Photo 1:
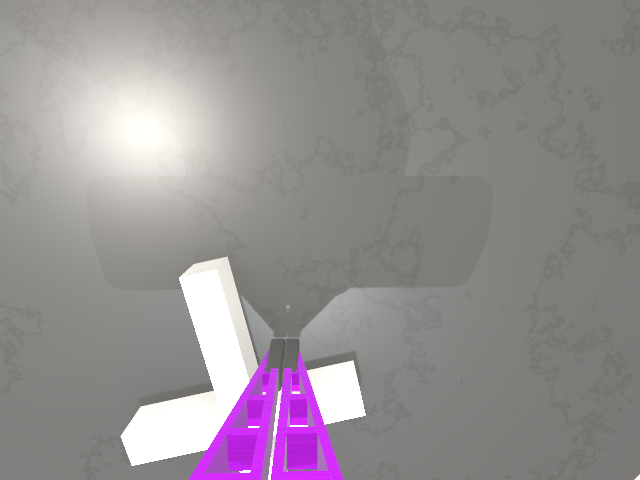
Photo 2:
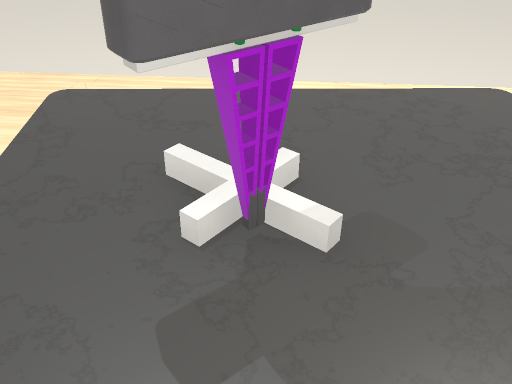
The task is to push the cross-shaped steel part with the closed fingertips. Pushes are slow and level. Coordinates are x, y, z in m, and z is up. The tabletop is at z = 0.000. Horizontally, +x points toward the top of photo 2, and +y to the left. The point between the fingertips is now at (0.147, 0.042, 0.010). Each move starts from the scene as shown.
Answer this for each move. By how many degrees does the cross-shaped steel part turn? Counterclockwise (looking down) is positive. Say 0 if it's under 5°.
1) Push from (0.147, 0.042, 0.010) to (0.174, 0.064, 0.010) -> -16
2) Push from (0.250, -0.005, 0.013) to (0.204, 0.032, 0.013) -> 0
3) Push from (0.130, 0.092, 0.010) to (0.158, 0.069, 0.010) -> 0
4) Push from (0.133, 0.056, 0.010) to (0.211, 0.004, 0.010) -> 51
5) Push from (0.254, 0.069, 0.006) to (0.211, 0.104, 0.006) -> 19
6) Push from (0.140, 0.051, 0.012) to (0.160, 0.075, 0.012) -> -16
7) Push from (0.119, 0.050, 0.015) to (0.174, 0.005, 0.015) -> 28
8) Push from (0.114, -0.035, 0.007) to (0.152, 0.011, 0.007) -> 0
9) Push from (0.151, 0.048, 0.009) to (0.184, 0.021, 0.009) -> 27
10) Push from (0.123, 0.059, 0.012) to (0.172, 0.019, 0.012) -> 20
